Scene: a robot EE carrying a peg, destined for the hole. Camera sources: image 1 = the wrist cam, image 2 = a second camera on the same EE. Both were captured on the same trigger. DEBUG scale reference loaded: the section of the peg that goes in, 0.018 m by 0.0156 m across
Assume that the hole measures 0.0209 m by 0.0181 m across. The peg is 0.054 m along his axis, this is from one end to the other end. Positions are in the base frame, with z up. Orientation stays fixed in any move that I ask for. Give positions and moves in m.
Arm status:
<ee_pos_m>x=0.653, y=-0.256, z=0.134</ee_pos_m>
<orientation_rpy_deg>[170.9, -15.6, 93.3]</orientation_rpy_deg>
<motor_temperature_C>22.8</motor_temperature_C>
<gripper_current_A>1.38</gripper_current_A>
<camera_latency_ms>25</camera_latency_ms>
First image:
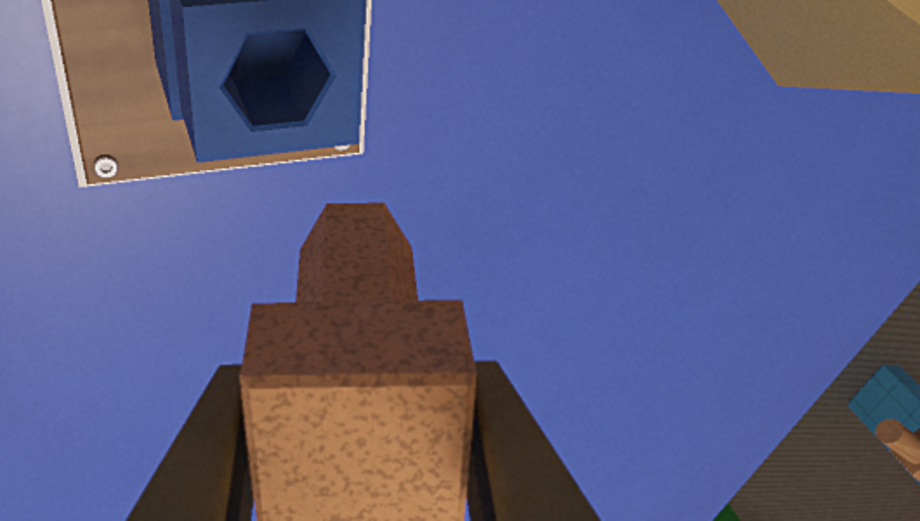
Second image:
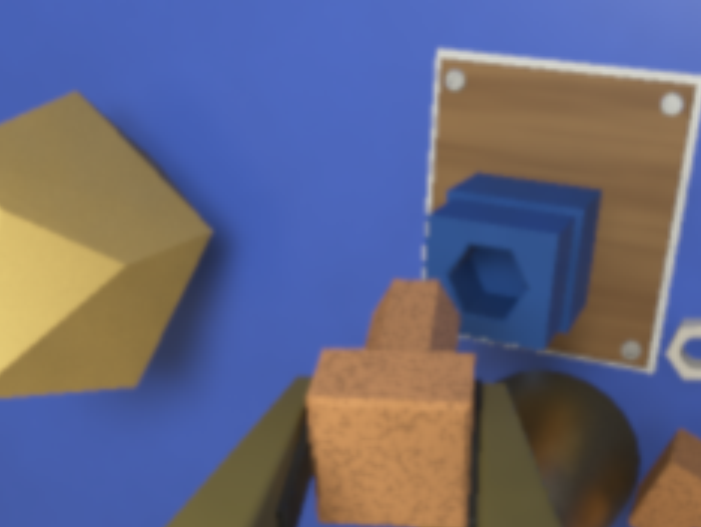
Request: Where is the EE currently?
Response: x=0.653, y=-0.256, z=0.134
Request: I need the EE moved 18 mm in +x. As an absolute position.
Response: x=0.671, y=-0.256, z=0.134
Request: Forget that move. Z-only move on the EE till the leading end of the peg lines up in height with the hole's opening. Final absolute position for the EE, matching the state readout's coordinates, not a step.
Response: x=0.653, y=-0.256, z=0.089
